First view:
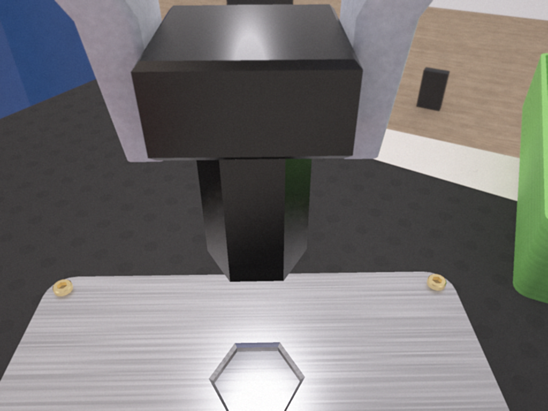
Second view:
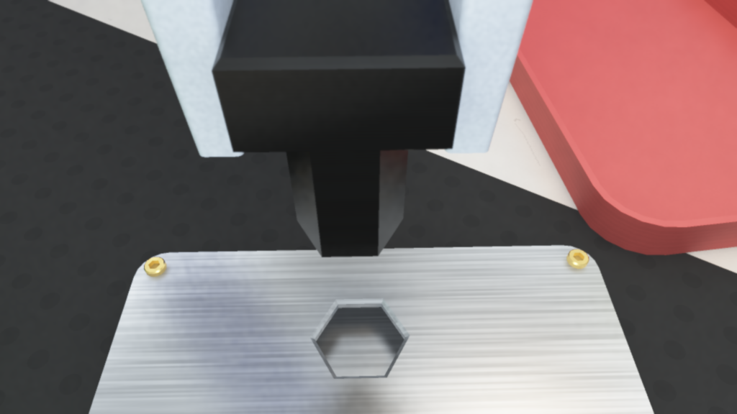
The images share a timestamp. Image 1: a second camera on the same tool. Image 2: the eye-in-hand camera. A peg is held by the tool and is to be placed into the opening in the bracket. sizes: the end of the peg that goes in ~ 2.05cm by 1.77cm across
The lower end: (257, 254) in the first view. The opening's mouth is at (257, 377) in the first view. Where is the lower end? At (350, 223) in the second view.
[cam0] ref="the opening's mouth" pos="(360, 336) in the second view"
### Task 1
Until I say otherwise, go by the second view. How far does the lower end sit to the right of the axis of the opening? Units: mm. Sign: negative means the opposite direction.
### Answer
-1

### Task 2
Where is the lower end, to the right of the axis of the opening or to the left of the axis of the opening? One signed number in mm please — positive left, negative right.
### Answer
+1

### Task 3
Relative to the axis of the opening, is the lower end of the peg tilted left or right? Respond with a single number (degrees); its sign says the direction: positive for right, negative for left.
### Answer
0
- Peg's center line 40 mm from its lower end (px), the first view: (250, 65)
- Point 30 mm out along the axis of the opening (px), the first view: (254, 304)
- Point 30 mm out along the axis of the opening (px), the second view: (357, 270)
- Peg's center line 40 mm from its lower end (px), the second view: (342, 38)
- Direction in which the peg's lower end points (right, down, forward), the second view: [0.00, 0.66, 0.75]
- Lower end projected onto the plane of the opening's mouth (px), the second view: (355, 335)
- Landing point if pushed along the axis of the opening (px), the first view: (261, 378)
